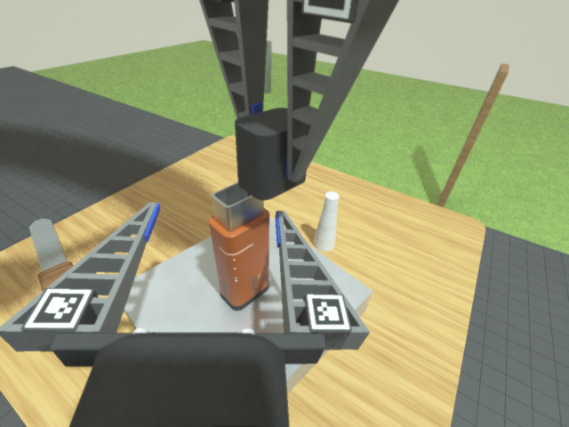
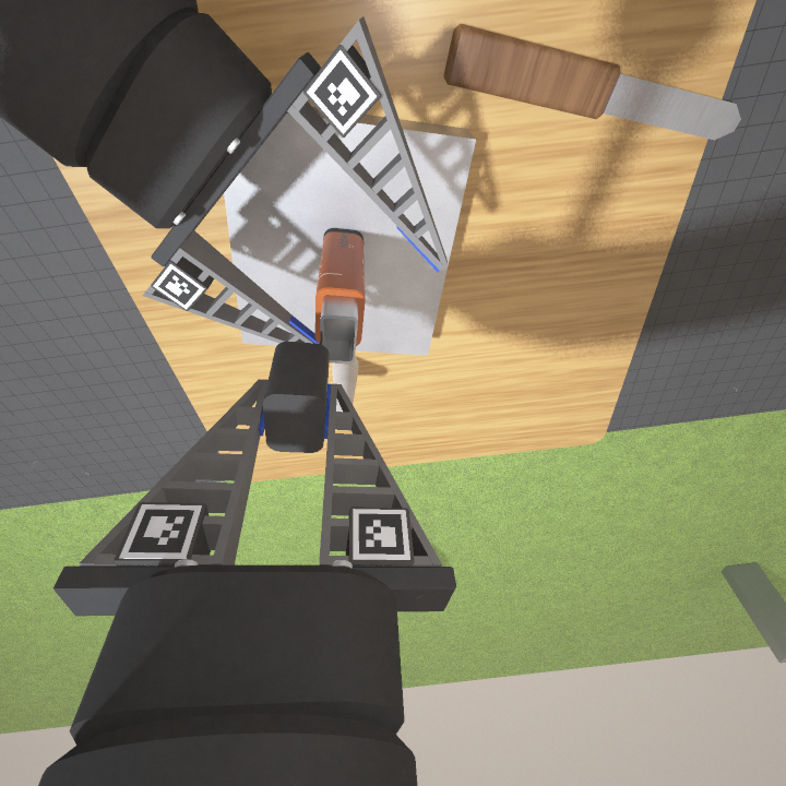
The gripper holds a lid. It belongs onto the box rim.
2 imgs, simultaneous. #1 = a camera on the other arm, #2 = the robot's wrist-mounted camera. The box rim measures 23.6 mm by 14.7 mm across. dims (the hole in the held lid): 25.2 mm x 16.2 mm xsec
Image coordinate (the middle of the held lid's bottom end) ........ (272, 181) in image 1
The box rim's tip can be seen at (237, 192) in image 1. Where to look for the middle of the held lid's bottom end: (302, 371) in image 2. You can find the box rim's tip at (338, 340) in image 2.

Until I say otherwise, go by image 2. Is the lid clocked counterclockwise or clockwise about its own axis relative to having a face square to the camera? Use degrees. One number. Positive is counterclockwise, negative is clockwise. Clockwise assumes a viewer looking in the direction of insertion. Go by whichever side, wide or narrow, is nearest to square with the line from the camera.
6
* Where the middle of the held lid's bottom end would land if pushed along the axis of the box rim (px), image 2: (304, 358)
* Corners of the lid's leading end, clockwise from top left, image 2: (274, 339), (330, 344), (327, 399), (277, 396)
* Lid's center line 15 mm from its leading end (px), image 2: (298, 397)
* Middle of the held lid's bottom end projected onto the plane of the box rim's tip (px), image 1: (272, 196)
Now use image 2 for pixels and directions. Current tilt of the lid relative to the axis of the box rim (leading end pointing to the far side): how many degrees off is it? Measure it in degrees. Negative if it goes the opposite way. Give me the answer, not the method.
-1
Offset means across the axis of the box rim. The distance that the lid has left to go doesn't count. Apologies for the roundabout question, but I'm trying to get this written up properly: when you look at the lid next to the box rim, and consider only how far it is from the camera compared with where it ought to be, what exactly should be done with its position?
Move it closer to the camera
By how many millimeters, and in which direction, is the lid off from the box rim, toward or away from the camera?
11.4 mm away from the camera
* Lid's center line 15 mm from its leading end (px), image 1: (273, 152)
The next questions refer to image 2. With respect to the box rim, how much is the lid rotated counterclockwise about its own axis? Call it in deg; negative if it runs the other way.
-1
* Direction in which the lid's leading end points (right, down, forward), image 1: [-0.05, 0.78, 0.62]
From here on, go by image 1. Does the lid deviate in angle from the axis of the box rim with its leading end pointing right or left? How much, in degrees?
1 degree left
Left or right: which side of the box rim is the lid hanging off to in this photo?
right
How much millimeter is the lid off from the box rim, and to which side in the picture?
16.8 mm to the right
